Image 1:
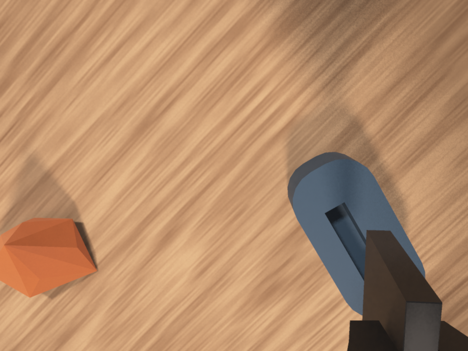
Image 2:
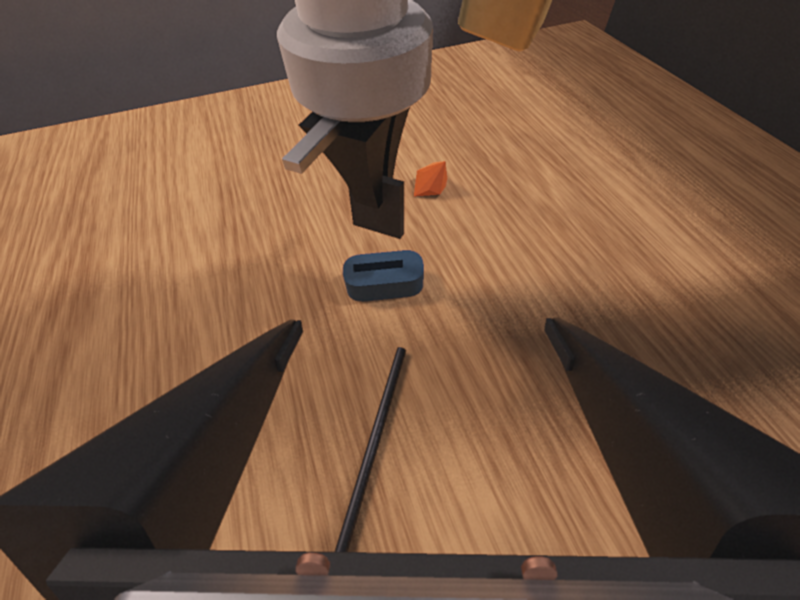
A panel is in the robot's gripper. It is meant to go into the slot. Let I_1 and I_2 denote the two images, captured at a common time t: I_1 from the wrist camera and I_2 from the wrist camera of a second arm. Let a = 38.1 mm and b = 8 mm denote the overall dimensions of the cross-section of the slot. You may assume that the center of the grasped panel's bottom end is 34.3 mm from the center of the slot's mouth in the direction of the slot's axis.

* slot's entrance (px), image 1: (359, 251)
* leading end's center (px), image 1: (374, 292)
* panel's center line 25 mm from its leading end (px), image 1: (396, 342)
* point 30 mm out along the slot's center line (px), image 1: (386, 288)
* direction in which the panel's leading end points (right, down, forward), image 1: [0.13, -0.19, 0.97]
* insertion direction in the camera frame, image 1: [0.03, -0.18, 0.98]
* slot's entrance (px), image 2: (378, 265)
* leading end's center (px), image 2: (378, 229)
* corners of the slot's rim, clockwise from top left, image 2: (352, 264), (402, 259), (403, 267), (353, 272)
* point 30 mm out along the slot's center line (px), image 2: (374, 238)
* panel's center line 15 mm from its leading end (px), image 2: (377, 211)
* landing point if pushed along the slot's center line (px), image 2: (381, 261)
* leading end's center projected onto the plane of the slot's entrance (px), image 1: (347, 249)
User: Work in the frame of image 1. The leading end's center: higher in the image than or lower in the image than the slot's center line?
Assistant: higher
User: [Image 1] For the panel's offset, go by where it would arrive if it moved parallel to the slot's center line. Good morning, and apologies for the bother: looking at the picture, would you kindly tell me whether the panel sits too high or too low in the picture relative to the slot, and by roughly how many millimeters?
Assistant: Too high, by 1 mm
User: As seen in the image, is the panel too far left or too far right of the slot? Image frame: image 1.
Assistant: Too far left
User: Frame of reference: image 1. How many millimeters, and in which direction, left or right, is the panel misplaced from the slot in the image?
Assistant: 5 mm, left
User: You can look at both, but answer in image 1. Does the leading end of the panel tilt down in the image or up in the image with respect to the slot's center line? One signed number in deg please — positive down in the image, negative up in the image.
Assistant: -0.9
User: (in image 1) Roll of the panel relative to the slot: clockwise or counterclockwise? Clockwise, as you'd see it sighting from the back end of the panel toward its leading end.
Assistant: clockwise
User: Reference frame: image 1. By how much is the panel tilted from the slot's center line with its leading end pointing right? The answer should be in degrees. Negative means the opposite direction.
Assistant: +5.5
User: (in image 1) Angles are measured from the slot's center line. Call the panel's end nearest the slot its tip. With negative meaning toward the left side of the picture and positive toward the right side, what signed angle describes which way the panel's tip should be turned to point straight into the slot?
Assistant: -5.5°
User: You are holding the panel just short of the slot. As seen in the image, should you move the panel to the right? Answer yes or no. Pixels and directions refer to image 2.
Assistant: No
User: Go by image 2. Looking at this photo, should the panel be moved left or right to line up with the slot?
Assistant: It should be moved left.
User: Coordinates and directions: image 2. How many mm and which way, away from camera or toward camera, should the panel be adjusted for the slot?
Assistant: 3 mm toward the camera.
